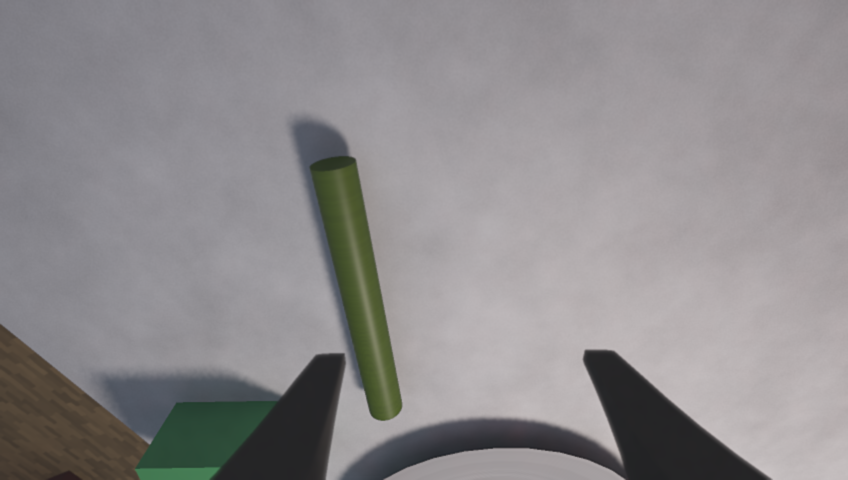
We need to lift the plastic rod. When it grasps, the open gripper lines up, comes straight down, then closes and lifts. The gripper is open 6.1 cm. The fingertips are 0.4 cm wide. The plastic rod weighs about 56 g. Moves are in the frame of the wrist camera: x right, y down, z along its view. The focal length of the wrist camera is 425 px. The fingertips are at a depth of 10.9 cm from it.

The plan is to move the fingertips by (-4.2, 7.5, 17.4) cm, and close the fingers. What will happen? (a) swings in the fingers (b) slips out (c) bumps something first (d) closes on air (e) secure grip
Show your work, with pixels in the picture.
Open fingertips: (330, 397) and (421, 396)
Their height above the table: 0.3 cm
Way in: clear.
The fingers overlap it by 1.9 cm from their tips.
Width at the pads: 2.1 cm
Once gripped, the pads press on it head-on.
Weight: about 56 g
Center of mass: (363, 304), 8.2 cm horizontally from the middle of where it's gripped
The pads can hold that.
Answer: e
